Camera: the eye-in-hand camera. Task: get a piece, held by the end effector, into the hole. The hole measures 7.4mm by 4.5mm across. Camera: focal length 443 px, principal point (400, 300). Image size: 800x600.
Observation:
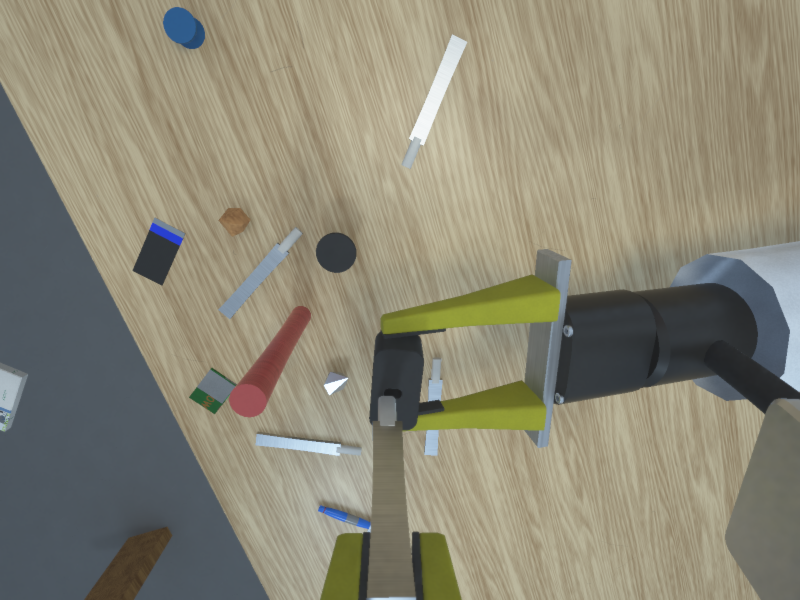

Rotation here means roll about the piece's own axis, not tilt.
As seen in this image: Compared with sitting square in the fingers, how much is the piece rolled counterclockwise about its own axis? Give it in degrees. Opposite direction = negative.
-1
